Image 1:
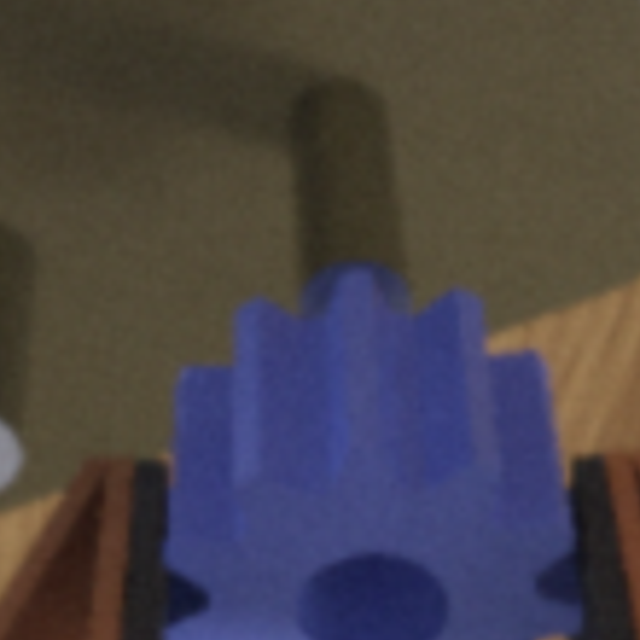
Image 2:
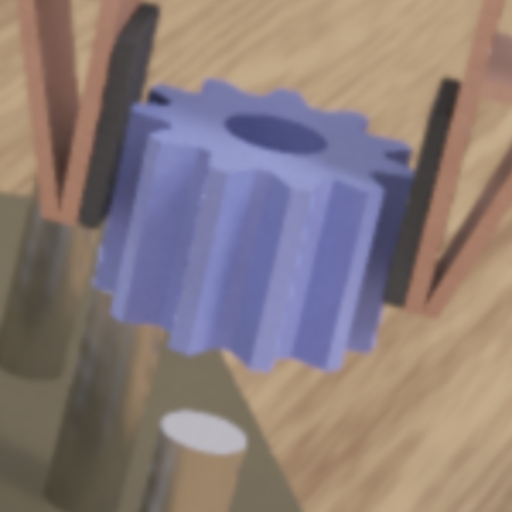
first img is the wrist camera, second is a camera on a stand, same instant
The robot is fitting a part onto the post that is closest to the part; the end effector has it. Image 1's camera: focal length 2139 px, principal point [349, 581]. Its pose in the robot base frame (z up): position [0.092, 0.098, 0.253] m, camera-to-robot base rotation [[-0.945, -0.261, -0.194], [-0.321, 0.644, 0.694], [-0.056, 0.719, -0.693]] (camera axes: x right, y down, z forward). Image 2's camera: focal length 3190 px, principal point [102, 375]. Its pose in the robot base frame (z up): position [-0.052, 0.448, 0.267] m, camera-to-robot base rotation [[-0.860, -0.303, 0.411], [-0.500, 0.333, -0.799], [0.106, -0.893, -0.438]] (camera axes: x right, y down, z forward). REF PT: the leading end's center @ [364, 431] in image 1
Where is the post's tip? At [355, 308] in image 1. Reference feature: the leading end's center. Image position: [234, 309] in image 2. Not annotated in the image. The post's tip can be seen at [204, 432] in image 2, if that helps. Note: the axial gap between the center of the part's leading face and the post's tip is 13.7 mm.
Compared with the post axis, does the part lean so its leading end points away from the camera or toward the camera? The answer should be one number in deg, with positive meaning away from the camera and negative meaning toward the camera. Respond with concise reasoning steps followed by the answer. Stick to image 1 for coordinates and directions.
If it were straight, the part would be seen about 40° from end-on
It's seen about 39° from end-on
Its tail end leans 40 - 39 = 1° toward the camera, so its leading end points away from the camera
Answer: 1
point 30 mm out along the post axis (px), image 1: [380, 582]
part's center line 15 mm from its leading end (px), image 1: [371, 577]
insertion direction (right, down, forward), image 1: [-0.05, -0.69, 0.73]
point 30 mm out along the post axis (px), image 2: [278, 151]
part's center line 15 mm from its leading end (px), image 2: [268, 164]
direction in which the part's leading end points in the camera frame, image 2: [-0.19, 0.89, 0.40]
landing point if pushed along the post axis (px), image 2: [201, 435]
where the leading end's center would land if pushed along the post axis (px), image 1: [353, 316]

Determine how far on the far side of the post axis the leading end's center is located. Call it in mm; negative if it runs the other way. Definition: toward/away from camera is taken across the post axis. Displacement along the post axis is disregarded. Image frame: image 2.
-0.7
